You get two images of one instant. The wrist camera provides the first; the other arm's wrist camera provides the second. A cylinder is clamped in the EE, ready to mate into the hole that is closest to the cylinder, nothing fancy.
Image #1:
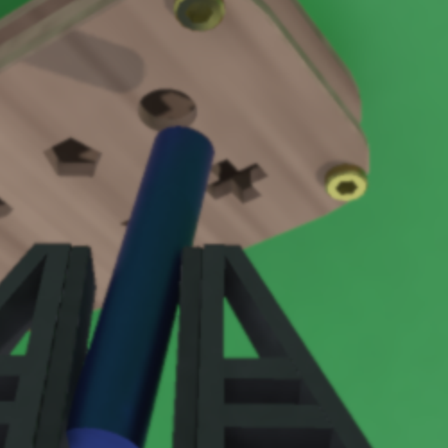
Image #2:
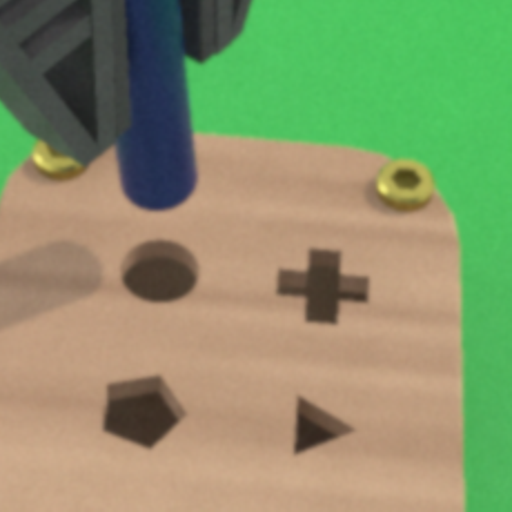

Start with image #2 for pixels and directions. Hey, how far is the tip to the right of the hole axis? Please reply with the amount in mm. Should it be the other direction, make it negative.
-0.4

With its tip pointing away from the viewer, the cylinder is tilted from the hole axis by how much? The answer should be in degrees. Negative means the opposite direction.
+7

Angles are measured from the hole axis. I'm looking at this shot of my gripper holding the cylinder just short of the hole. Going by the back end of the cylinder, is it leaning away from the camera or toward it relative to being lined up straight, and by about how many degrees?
Toward the camera, 7°

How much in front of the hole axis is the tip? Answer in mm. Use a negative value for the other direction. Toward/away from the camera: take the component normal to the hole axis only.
-3.5

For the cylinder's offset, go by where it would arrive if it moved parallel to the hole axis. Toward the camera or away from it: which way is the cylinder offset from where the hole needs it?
Away

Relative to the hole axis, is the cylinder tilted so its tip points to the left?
No

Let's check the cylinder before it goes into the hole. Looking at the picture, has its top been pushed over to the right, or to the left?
Left
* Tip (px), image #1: (183, 148)
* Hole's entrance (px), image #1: (167, 111)
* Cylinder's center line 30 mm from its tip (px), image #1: (121, 374)
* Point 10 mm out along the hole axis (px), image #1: (163, 168)
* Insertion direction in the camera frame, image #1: [0.02, -0.68, 0.73]
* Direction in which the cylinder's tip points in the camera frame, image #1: [0.17, -0.68, 0.72]
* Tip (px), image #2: (159, 178)
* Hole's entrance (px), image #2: (159, 270)
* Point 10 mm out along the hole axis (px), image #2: (162, 202)
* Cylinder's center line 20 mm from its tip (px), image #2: (141, 47)
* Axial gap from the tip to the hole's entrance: 9.3 mm
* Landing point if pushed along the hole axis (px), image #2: (156, 241)
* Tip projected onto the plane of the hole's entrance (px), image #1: (186, 96)

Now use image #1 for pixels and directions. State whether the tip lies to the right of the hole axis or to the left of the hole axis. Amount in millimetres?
Right, 2.3 mm

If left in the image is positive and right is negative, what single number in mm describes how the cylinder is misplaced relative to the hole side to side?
-2.3 mm
